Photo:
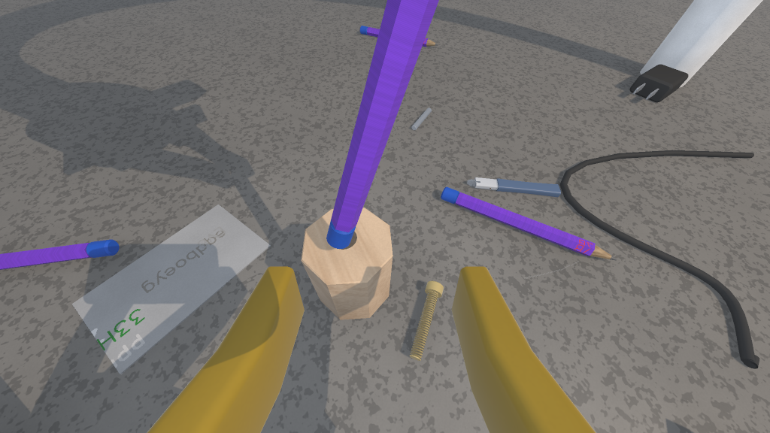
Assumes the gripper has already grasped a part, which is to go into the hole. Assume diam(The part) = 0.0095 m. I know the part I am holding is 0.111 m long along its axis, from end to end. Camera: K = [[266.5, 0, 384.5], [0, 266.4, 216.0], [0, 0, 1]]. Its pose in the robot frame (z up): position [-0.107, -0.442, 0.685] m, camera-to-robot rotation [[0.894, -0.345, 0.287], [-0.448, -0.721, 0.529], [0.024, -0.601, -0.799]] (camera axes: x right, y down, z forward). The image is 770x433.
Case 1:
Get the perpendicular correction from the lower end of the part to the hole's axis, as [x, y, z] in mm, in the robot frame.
[3.5, 4.5, 0.0]
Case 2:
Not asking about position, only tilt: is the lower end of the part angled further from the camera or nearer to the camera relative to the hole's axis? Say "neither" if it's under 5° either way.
neither
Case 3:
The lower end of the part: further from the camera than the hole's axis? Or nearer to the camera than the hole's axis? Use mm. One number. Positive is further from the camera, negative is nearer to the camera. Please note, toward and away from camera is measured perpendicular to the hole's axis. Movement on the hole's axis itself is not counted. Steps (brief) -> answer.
Lower end at (338, 240), hole at (343, 238)
Gap along the axis ≈ 7.0 mm
Pushed straight in, it lands at (340, 249)
Its miss has a component of 10.2 px nearer to the camera
Scale that way ≈ 2.0 px/mm
Offset = 10.2 / 2.0 = 5.1 mm
So: -5.1
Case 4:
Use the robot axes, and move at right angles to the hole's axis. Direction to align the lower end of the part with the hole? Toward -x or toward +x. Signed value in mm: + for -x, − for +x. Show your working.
Move to the right ≈ 2.5 mm, along [0.98, -0.20, 0.00]
Move further from the camera ≈ 5.1 mm, along [0.20, 0.98, 0.00]
x: 2.5 × 0.98 + 5.1 × 0.2 = 3.5 mm
So: -3.5
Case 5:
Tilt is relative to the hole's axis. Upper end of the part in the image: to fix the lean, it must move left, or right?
left
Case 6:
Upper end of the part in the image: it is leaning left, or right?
right
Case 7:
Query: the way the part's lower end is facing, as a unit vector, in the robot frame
[-0.30, 0.03, -0.95]
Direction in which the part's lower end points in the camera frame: [-0.31, 0.66, 0.69]
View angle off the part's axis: 38°
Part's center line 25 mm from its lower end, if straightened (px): (329, 199)
